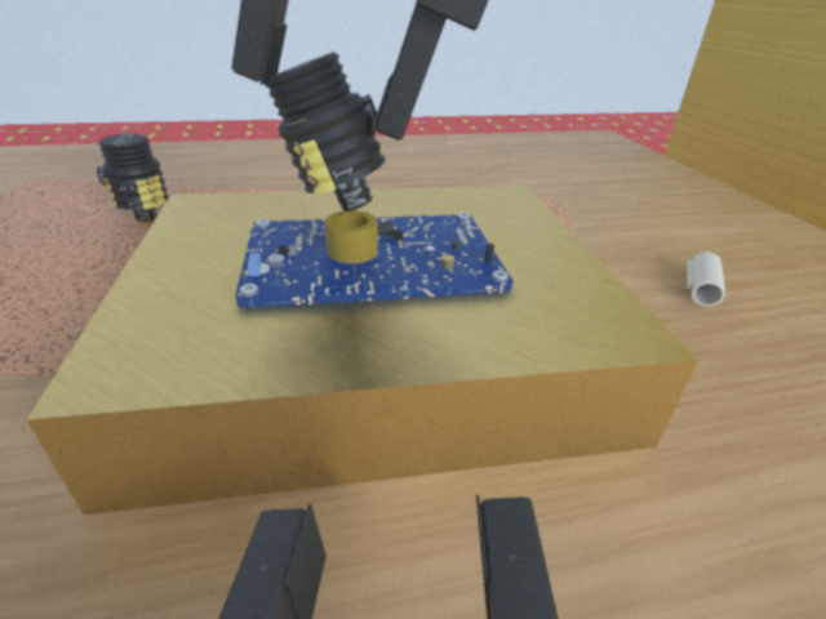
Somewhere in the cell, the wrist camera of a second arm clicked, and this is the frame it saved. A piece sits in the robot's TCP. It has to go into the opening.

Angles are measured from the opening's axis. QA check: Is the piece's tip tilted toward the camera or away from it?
The tip is tilted 4° toward the camera.
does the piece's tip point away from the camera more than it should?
no
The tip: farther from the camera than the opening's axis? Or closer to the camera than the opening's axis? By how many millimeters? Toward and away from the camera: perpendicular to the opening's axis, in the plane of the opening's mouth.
3.7 mm farther
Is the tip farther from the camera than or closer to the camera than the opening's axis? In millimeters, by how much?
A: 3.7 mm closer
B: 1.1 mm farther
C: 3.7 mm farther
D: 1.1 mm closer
C
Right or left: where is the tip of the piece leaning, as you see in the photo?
right
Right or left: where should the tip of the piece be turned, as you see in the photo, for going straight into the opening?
left
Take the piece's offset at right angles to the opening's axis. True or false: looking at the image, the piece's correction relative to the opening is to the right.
False
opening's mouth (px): [351, 220]
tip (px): [357, 203]
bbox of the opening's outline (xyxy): [334, 213, 368, 227]
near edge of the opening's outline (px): [351, 227]
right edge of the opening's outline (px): [368, 220]
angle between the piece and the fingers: 40°
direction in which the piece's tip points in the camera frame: [0.32, 0.80, 0.51]
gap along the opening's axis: 6.6 mm
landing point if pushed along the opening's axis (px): [358, 217]
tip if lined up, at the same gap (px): [351, 206]
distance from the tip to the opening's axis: 4.7 mm
